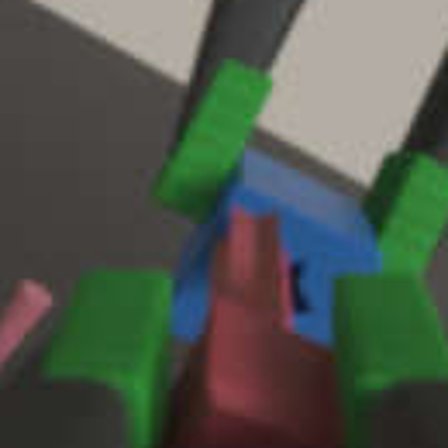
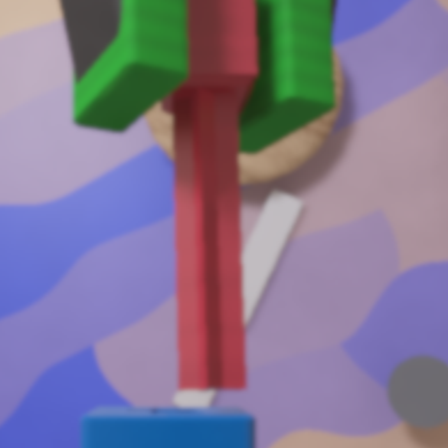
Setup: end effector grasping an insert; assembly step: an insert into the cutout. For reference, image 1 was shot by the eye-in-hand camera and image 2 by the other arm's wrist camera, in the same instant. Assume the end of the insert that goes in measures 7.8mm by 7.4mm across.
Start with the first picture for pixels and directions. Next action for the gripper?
Tilt the insert's tail end 3° toward the camera, pivoting on its tip. Twist it 2° clockwise, as seen from its tail end. Move the insert 2 mm right and 7 mm away from the camera. Then guide it straight in.
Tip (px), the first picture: (252, 237)
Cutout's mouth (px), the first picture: (273, 292)
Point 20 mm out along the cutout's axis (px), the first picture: (277, 358)
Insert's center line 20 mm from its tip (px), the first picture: (250, 308)
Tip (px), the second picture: (214, 390)
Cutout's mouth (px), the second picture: (168, 410)
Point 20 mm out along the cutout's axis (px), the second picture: (168, 244)
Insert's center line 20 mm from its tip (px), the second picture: (209, 217)
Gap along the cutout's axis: 3 mm
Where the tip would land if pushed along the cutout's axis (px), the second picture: (214, 412)
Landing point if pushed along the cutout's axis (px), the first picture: (252, 231)
